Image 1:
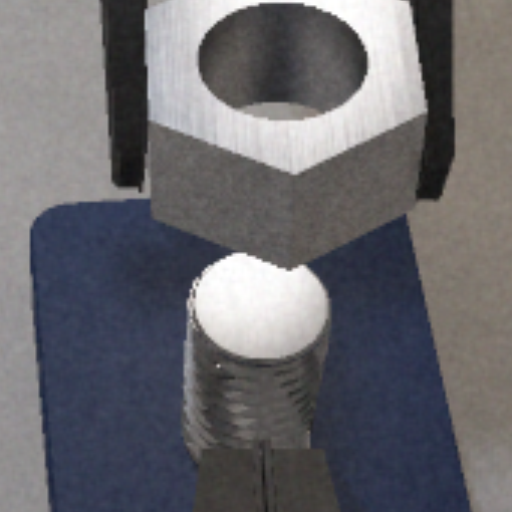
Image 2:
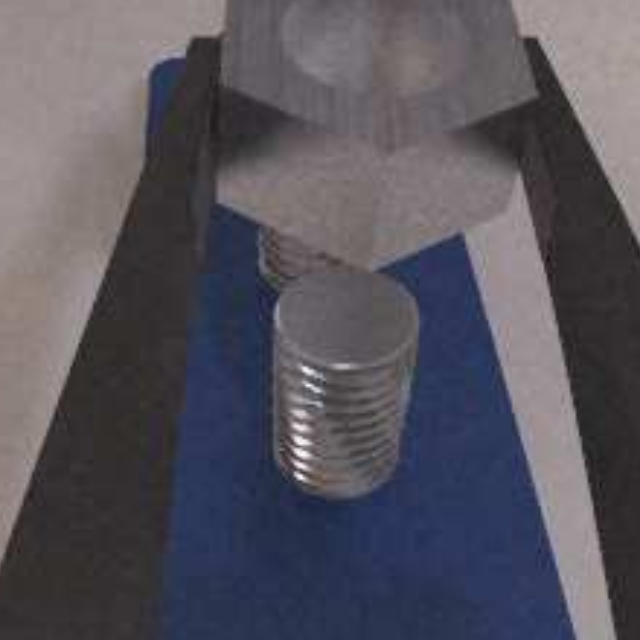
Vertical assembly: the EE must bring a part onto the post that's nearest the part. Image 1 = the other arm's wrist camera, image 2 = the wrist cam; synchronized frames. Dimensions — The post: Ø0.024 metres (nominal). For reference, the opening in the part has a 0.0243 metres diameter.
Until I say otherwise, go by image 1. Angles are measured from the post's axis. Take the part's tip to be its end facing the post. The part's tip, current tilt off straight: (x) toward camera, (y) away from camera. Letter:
x
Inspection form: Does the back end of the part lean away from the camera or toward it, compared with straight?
The back end leans 3° away from the camera.
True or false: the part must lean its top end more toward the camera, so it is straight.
True
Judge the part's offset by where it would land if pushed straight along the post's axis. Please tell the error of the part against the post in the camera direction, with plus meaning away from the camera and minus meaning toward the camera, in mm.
+1.4 mm
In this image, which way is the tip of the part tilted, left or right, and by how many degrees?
Right, 3 degrees
